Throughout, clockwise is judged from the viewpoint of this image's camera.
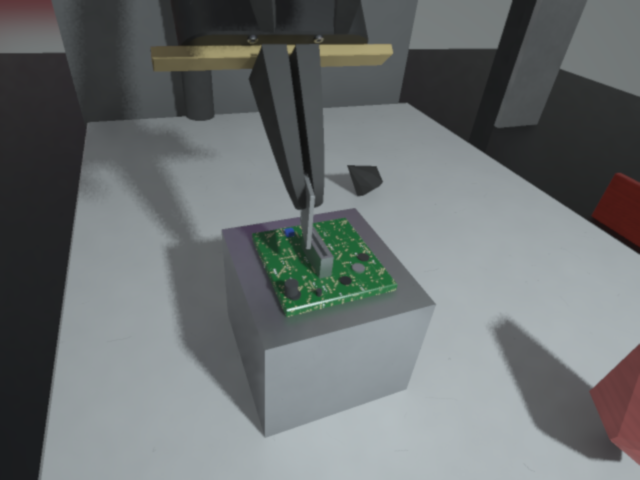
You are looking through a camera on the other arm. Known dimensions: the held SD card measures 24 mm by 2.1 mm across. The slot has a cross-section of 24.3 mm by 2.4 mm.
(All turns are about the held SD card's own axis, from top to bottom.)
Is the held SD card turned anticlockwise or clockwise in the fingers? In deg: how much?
Clockwise, 12 deg
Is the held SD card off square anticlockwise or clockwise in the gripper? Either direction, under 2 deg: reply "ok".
Clockwise
